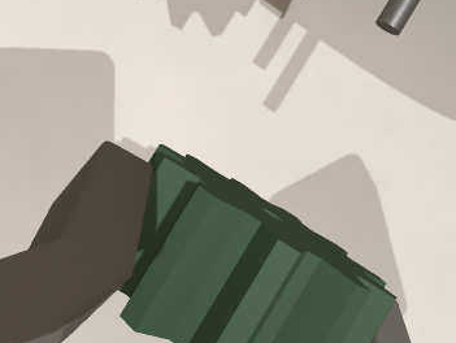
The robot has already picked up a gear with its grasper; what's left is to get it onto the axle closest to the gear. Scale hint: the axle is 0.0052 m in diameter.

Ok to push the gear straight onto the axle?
Yes. It's lined up and straight, so slide it straight on.
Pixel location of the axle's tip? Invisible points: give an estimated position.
(387, 28)
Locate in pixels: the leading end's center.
(273, 215)
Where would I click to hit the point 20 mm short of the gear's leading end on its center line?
(219, 306)
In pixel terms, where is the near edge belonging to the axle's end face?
(389, 24)
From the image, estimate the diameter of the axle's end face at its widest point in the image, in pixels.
27 px
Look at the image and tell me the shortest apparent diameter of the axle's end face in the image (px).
8 px
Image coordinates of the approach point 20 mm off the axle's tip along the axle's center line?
(334, 115)
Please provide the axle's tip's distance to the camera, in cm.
11.2 cm
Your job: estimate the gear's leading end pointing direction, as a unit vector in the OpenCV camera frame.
[0.52, -0.85, 0.05]
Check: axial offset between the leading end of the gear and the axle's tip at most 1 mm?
no
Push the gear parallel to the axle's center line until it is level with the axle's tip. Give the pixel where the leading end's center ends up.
(387, 28)
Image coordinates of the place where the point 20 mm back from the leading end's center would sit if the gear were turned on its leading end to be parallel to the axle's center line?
(218, 305)
